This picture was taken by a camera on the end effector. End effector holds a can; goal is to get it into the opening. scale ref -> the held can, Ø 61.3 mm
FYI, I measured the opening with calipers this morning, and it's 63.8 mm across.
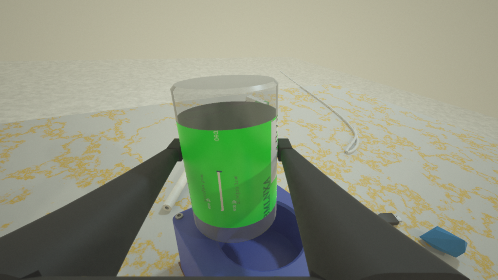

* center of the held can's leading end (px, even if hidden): (235, 210)
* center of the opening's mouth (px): (260, 227)
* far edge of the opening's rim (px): (258, 199)
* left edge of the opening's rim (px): (217, 227)
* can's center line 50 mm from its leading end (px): (230, 151)
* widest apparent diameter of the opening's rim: 88 px
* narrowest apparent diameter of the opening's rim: 69 px
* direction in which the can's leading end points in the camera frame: [0.04, 0.92, 0.40]
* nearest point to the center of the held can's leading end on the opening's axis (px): (260, 218)
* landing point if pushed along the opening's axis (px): (235, 219)
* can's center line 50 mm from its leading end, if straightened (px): (233, 151)

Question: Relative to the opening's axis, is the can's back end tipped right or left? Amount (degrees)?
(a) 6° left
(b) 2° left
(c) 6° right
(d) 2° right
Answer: b

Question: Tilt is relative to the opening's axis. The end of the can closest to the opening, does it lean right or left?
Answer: It leans right.

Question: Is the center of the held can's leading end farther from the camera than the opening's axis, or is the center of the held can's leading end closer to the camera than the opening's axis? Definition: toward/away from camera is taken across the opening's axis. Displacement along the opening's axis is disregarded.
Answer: farther

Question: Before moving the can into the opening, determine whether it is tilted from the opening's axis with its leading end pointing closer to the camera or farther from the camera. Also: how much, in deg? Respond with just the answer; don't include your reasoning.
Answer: 0°

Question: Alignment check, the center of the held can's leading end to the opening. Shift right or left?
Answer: right

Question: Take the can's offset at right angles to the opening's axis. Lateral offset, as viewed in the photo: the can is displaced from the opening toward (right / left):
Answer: Left
